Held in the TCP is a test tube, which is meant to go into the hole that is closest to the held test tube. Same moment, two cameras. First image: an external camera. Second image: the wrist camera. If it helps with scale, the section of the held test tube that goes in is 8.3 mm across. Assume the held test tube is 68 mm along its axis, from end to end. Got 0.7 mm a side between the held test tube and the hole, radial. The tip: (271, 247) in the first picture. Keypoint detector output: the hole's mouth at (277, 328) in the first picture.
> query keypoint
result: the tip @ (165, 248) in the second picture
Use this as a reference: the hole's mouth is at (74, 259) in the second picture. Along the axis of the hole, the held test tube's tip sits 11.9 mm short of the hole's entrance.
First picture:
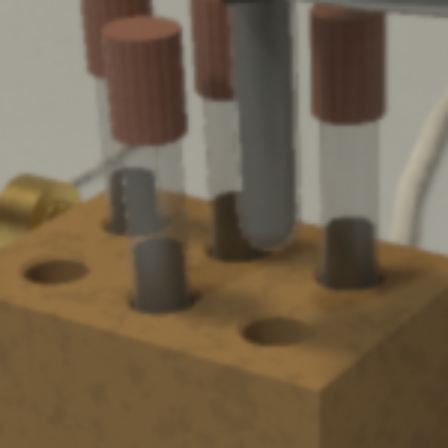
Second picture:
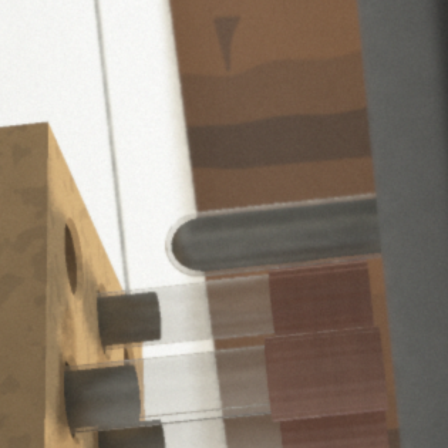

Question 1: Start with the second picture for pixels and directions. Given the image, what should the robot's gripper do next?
It's lined up and straight, so push it straight in.
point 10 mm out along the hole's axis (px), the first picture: (274, 260)
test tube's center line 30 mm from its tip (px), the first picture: (262, 19)
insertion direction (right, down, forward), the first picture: [0.02, 0.82, 0.57]
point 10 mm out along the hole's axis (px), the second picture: (150, 251)
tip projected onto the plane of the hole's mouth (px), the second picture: (74, 258)
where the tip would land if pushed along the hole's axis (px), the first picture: (273, 328)
